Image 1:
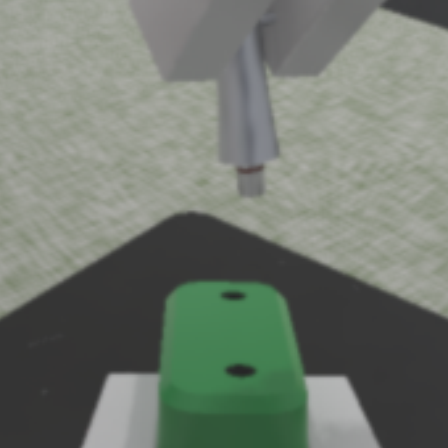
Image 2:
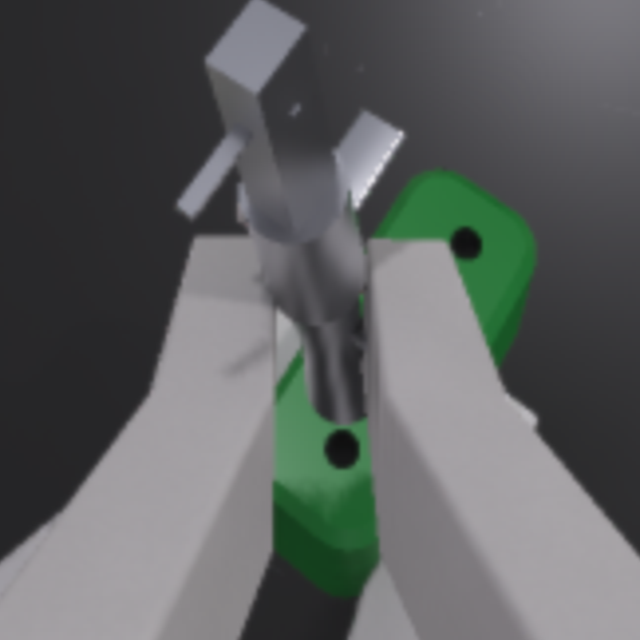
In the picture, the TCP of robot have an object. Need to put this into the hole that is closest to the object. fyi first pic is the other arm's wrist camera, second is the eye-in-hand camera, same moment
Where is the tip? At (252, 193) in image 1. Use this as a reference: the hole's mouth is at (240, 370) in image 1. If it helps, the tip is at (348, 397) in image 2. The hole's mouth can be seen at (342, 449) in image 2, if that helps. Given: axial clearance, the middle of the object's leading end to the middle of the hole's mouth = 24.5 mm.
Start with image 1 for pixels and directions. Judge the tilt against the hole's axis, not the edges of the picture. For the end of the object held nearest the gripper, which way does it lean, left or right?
left

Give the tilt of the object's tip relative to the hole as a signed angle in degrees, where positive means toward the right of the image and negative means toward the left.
+6°

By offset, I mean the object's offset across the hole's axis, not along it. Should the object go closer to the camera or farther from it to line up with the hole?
Farther

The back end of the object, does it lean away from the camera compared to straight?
No
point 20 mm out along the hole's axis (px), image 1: (242, 224)
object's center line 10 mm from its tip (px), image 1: (245, 120)
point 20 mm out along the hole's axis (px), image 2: (344, 395)
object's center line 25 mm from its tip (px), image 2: (325, 307)
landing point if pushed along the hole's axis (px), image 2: (345, 464)
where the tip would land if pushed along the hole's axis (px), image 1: (250, 374)

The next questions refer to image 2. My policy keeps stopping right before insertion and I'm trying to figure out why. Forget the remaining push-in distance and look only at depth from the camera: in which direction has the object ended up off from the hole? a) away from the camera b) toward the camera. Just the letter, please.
b

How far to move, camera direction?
1.6 mm away from the camera.
